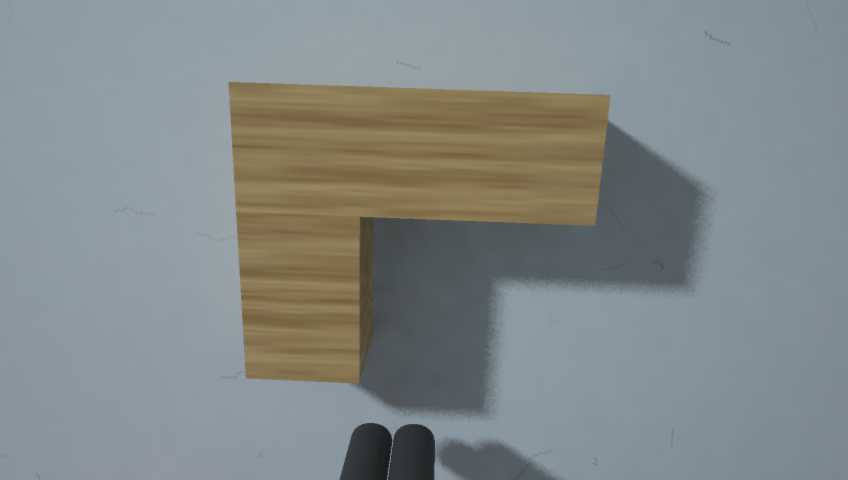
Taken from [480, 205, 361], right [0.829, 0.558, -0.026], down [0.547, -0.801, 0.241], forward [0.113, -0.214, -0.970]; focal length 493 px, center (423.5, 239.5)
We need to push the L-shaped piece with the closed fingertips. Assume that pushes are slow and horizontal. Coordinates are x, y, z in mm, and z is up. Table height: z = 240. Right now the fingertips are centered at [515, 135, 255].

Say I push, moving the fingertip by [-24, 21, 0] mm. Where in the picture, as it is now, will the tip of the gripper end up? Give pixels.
[355, 323]

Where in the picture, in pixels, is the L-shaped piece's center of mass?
[380, 198]

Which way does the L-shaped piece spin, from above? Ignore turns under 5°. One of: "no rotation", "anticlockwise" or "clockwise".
clockwise

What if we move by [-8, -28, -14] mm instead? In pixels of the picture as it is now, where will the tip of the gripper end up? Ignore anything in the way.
[321, 465]

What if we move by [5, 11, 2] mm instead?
[434, 422]
